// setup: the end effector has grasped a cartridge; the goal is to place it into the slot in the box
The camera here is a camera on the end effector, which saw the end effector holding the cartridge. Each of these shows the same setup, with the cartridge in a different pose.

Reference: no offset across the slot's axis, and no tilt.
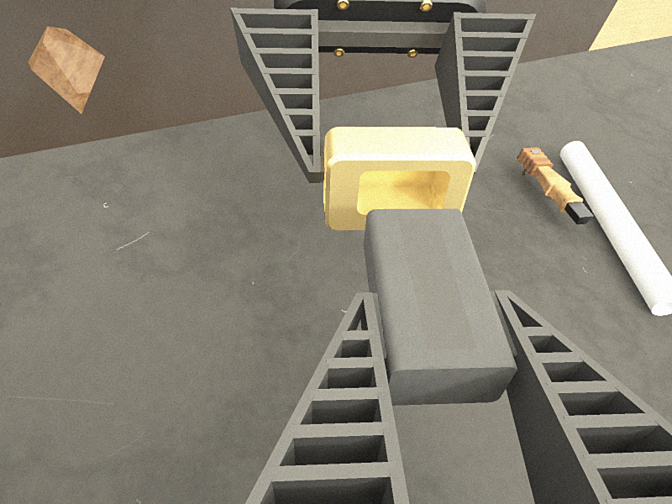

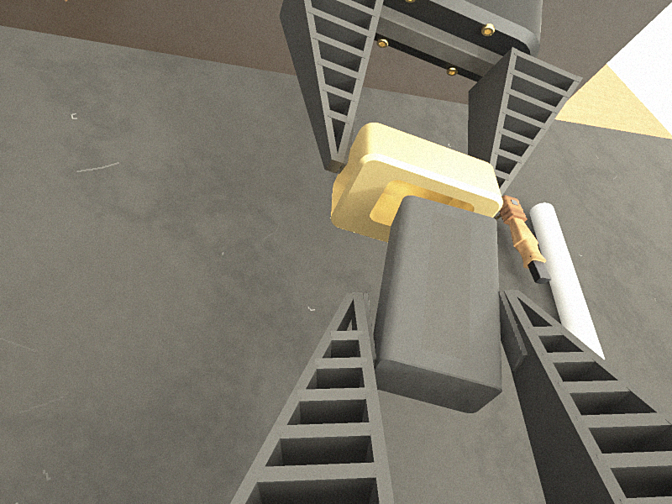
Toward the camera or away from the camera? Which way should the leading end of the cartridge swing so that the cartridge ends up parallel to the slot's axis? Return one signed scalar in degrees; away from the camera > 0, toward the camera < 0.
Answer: 1

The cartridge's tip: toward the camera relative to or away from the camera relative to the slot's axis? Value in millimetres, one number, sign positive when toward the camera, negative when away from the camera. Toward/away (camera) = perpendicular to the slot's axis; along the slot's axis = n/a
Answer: 0.5

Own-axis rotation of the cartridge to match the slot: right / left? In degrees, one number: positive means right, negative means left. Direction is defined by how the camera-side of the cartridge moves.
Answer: 10

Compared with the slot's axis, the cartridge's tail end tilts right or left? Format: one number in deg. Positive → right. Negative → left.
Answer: -9

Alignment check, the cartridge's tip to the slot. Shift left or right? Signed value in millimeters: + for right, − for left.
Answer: -6.0

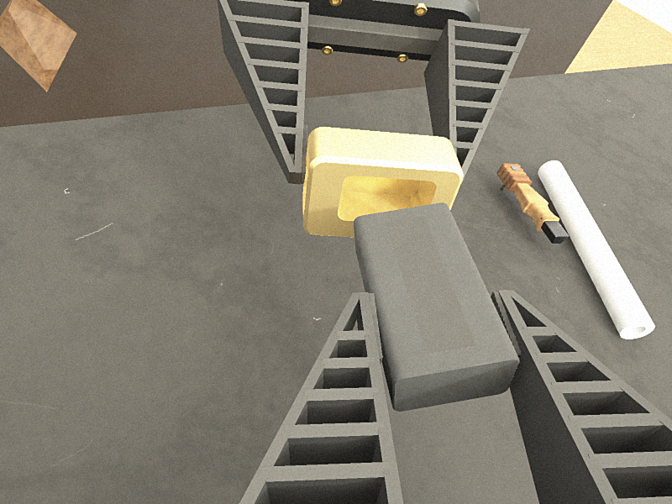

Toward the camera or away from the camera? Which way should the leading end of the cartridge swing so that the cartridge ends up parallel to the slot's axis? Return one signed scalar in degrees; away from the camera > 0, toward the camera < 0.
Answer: 2

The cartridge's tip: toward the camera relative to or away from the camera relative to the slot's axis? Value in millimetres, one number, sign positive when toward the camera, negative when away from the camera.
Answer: -2.8

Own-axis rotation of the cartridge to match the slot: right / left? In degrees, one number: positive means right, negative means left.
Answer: 12

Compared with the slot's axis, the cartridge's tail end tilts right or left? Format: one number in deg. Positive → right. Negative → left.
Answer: 5

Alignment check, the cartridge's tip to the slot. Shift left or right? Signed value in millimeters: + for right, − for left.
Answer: -2.8

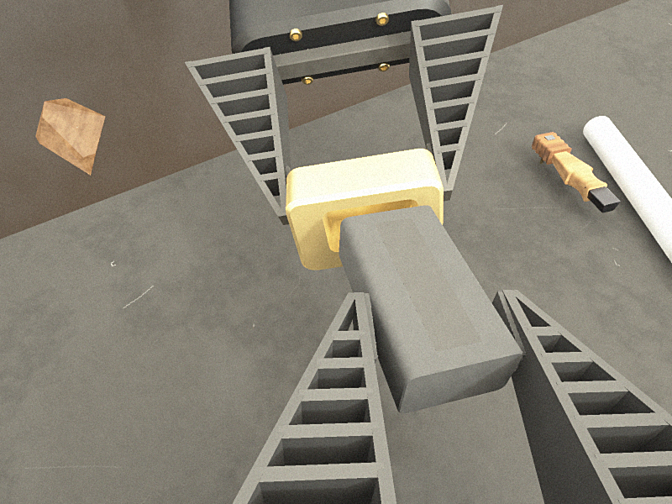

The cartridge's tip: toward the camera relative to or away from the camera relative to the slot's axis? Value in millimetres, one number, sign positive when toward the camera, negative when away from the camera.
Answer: 2.1

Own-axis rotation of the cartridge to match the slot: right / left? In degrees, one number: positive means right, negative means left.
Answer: -11

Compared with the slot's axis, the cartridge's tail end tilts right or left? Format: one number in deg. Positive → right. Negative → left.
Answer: 12

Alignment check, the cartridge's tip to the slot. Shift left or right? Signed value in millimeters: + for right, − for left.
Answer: -3.7
